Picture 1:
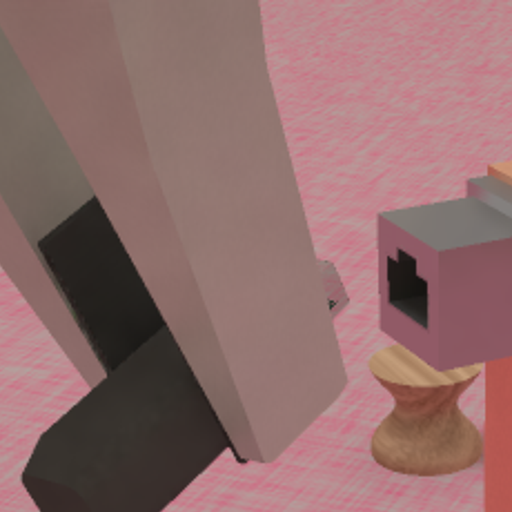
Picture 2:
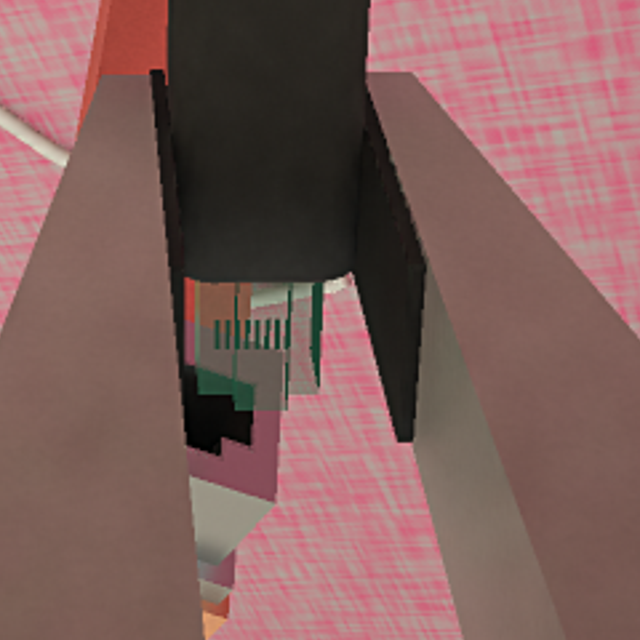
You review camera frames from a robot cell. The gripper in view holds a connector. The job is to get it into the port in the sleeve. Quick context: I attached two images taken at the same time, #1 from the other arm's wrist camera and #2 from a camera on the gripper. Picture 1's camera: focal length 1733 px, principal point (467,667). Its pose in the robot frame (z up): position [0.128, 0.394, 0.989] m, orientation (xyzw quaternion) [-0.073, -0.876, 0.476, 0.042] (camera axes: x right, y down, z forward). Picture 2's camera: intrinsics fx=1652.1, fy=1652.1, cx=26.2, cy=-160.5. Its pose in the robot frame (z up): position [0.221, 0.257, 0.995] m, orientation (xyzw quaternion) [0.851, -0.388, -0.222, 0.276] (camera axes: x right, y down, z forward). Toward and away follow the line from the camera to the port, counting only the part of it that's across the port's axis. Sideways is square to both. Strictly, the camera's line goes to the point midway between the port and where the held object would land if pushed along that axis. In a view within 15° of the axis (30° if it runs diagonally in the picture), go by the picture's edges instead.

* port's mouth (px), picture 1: (407,292)
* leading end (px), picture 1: (313,277)
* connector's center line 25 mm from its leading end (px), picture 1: (196,385)
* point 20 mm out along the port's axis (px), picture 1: (280,317)
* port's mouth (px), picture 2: (199,398)
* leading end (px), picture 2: (255,374)
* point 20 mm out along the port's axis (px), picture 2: (274,303)
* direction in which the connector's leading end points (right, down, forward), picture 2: [0.03, 0.93, 0.36]
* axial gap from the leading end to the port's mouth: 14.5 mm
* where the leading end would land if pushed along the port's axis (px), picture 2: (201,440)
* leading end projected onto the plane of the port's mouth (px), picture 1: (405,259)

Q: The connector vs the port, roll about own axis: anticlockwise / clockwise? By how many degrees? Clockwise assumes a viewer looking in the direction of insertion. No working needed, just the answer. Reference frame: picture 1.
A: 5° anticlockwise

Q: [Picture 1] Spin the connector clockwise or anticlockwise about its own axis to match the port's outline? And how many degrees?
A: 5° clockwise

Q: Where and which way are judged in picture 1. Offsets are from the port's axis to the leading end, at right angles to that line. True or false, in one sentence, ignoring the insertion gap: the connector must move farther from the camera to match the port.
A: True, it must move farther from the camera.

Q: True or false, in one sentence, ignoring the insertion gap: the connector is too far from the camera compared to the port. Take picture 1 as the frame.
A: False, it is not too far from the camera.

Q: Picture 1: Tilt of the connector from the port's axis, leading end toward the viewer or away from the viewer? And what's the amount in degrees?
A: 13° away

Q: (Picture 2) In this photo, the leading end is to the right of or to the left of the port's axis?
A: right

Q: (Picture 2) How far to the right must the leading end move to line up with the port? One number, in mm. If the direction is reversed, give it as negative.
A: -2.7

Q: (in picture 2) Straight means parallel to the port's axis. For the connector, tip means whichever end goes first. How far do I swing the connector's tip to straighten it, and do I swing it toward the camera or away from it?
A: 7°, away from the camera

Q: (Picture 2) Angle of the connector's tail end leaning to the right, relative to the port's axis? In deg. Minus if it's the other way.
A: -28
